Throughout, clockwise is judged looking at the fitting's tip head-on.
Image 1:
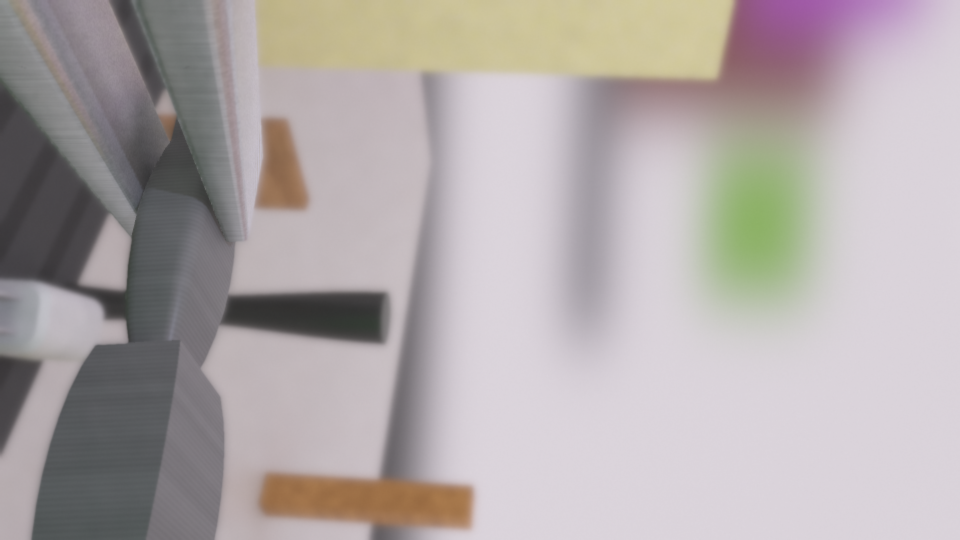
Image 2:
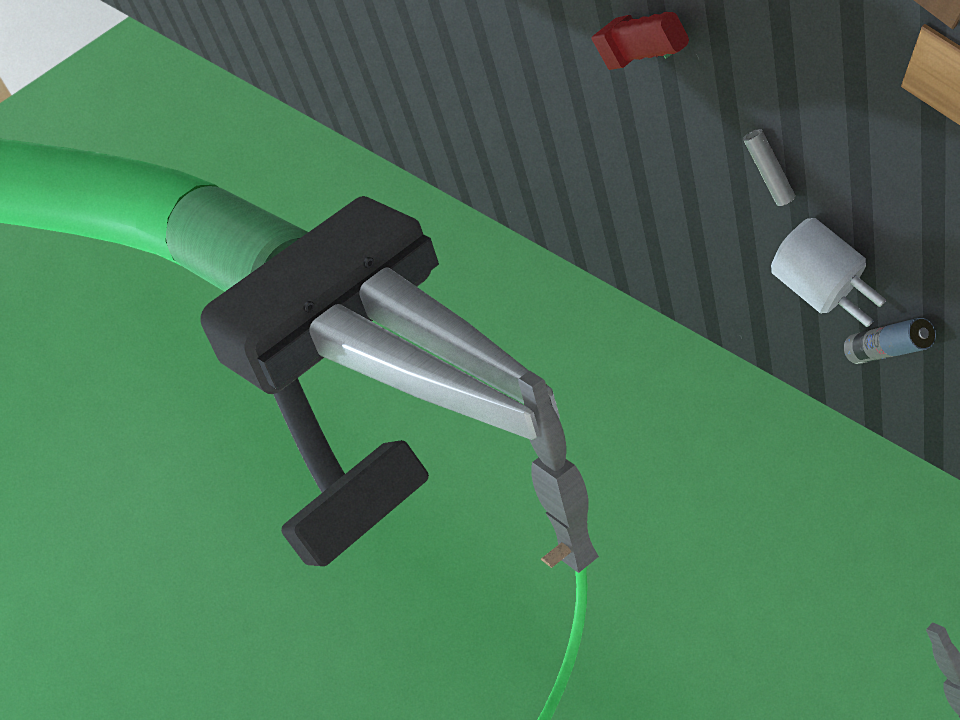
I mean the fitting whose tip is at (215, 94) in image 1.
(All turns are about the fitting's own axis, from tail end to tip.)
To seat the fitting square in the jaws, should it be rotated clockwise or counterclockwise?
counterclockwise
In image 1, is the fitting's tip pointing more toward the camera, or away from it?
away
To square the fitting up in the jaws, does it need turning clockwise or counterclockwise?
counterclockwise
